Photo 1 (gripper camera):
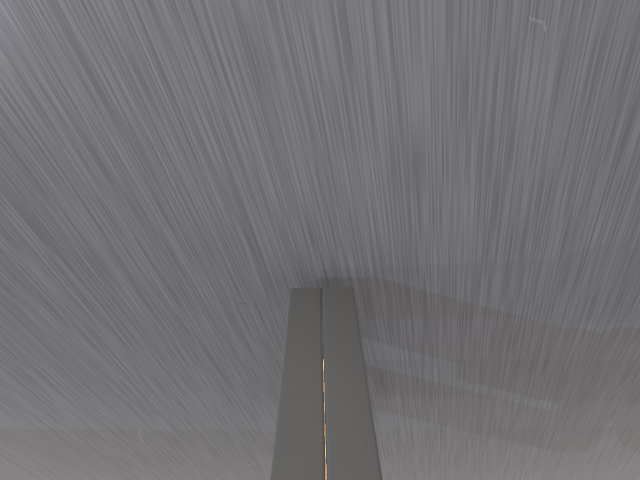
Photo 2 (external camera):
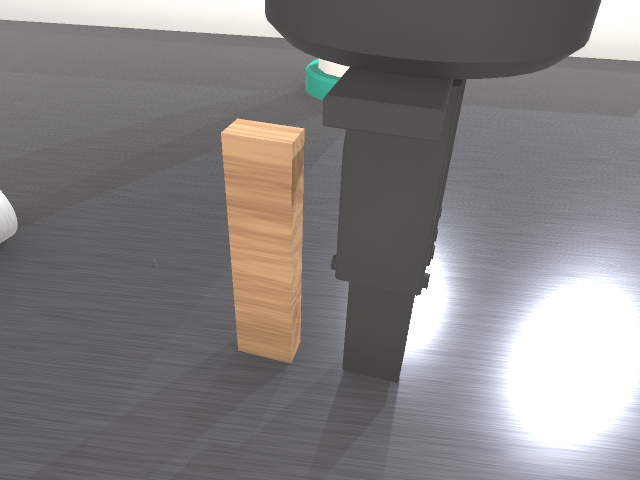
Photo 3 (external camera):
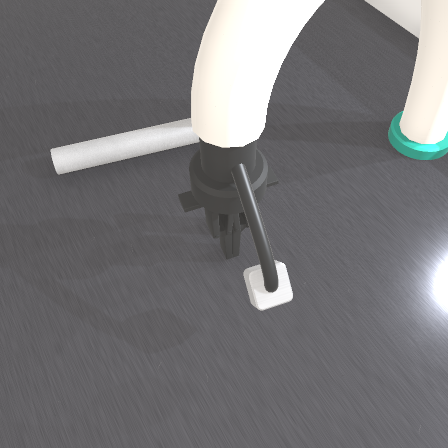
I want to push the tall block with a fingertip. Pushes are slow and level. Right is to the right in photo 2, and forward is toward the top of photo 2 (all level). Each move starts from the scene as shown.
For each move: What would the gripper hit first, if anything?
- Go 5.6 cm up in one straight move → Nothing
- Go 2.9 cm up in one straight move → Nothing
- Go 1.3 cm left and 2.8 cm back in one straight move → Nothing
